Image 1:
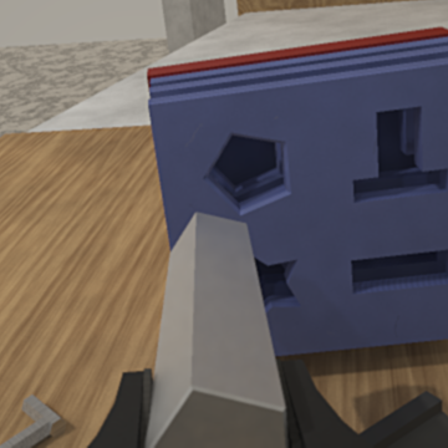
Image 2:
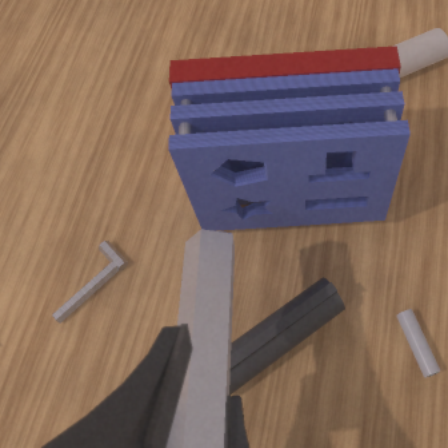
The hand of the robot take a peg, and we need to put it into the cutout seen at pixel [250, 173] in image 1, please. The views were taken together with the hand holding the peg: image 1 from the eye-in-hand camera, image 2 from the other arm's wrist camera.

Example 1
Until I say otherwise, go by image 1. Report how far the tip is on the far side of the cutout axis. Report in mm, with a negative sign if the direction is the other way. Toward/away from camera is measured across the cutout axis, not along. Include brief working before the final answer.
Image 1: tip at (213, 249), cutout at (250, 173)
Image 2: tip at (212, 240), cutout at (241, 173)
Let g be the gap along the axis, d the offset away from image 1's camera, and s the offset to the right in image 1
s ≈ -14.5 mm
In image 1 it looks 16.5 mm out along the axis: 0.38 g + 0.92 d + 0.09 s = 16.5
In image 2 it looks 28.4 mm out along the axis: 0.89 g + 0.45 d - 0.08 s = 28.4
Solving: g = 26.3 mm, d = 8.5 mm
So: 8.5
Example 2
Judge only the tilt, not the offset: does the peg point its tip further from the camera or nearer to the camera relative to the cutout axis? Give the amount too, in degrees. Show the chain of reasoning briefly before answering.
If it were straight, the peg would be seen about 28° from end-on
It's seen about 20° from end-on
Its rear end leans 28 - 20 = 8° nearer to the camera, so its tip points further from the camera
So: Further, 8°
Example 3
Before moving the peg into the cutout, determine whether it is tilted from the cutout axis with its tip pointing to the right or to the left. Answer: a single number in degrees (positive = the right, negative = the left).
1
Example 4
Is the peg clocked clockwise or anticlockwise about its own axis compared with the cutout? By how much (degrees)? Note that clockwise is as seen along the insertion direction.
Clockwise, 2°
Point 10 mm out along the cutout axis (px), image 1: (254, 186)
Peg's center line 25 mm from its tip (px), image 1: (214, 287)
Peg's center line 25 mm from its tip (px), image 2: (208, 297)
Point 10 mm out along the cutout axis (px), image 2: (241, 194)
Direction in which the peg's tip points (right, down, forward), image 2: [-0.02, -0.77, 0.63]
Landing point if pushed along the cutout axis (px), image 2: (212, 184)
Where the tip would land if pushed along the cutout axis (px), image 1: (207, 208)
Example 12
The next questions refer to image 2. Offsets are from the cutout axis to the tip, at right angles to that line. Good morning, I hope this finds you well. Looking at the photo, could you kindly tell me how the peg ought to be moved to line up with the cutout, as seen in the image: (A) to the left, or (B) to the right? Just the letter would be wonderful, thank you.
B
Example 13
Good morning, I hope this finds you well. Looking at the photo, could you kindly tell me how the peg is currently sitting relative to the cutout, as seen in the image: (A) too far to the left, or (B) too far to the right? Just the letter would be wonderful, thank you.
A
